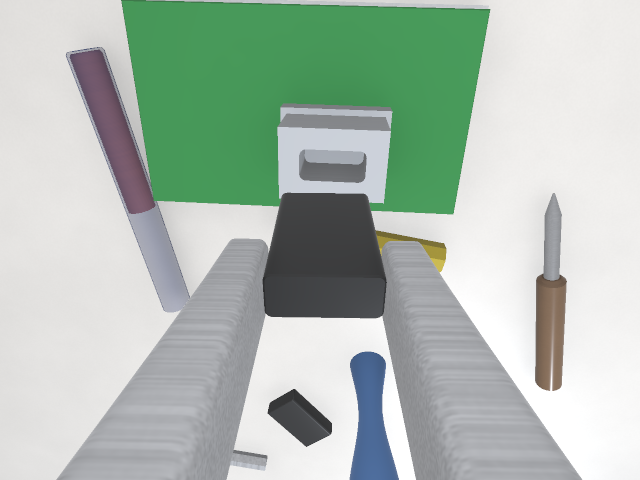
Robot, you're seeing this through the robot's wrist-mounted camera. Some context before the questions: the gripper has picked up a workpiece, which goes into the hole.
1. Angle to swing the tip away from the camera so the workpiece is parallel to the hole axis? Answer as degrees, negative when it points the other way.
1
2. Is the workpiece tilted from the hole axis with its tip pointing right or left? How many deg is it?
3° left
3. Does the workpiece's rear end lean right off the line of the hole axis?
yes
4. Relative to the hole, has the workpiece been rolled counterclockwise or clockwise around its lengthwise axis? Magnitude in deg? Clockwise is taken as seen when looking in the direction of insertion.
1° counterclockwise
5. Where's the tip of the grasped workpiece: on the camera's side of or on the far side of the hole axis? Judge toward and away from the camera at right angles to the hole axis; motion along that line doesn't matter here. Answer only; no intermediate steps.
camera's side
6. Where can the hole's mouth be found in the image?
(332, 166)
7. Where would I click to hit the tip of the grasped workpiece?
(324, 209)
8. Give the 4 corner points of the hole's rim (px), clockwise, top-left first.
(299, 149), (367, 151), (364, 183), (299, 180)
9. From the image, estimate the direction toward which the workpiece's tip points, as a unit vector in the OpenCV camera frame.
[0.01, -0.48, 0.88]
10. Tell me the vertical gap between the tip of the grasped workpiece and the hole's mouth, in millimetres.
40.3
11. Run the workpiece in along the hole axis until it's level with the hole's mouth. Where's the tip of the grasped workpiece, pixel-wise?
(331, 157)
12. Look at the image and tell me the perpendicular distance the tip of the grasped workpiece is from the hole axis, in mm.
2.8
